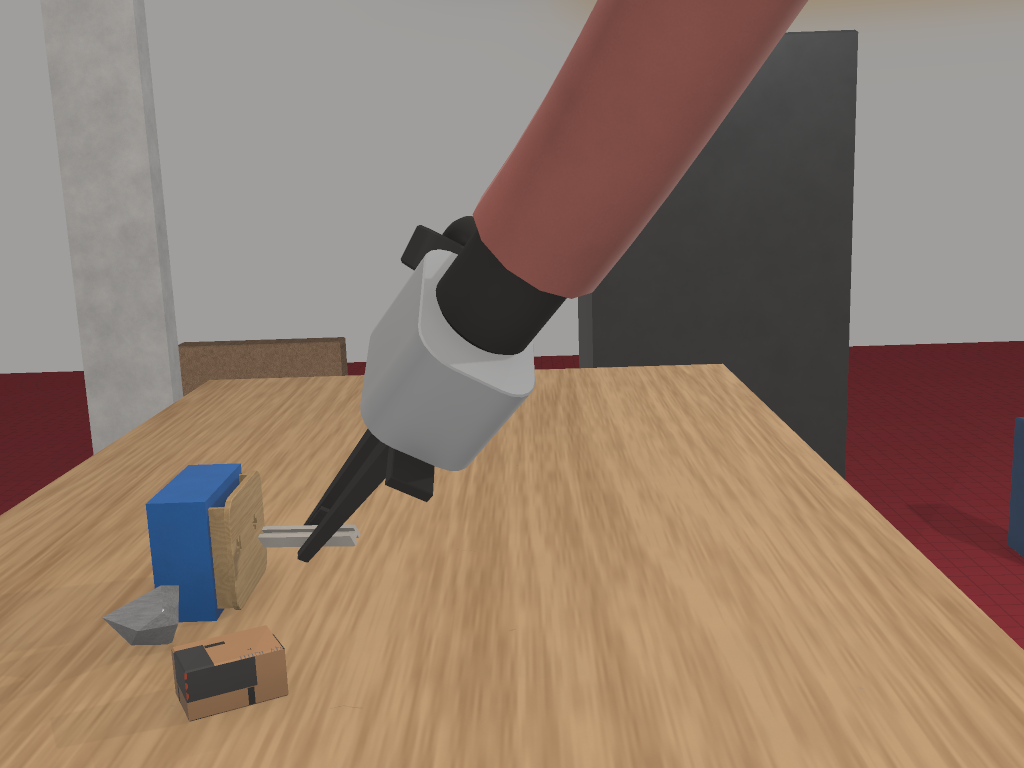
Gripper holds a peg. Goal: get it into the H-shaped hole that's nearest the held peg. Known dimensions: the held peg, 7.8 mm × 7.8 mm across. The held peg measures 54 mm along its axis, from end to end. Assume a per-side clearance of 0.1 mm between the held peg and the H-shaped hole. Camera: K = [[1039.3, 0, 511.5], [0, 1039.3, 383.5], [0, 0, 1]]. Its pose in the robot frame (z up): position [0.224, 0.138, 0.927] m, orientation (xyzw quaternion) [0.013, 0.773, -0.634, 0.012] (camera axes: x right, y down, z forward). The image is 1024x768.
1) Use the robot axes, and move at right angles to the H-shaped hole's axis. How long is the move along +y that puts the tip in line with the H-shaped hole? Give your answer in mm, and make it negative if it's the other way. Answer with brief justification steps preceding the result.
Move toward the bottom of the picture ≈ 3.5 mm, along [0.00, 0.33, -0.94]
Move to the far side ≈ 0.2 mm, along [0.00, -0.94, -0.33]
y: 3.5 × 0.33 + 0.2 × -0.94 = 1.0 mm
Final answer: 1.0
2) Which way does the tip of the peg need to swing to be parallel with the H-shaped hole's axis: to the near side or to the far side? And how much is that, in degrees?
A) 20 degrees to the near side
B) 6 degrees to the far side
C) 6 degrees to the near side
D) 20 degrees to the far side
A
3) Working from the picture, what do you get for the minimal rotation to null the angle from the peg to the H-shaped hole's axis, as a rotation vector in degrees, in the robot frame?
[0, -6, 19]
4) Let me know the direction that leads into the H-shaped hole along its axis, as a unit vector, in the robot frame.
[1.00, 0.00, 0.00]
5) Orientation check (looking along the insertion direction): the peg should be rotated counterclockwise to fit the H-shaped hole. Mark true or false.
False
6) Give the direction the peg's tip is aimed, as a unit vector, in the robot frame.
[0.94, -0.33, -0.10]
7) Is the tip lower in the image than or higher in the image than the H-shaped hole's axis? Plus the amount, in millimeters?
higher, 3.5 mm
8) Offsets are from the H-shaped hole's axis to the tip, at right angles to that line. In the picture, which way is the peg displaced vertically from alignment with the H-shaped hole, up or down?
Up
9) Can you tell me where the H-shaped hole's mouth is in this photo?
(238, 544)
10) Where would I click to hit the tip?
(263, 536)
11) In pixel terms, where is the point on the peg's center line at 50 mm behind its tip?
(348, 535)
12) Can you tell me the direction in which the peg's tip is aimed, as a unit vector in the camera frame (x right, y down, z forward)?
[-0.94, 0.07, 0.34]
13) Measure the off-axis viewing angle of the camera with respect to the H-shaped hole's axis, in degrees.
75 degrees
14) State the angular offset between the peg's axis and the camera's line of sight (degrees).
56 degrees
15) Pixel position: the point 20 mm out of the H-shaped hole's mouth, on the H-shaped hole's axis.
(277, 543)
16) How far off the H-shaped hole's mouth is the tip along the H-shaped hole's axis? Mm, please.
13.1 mm
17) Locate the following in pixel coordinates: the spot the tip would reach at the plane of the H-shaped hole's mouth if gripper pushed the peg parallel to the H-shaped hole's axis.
(238, 537)
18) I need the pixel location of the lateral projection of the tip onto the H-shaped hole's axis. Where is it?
(263, 543)
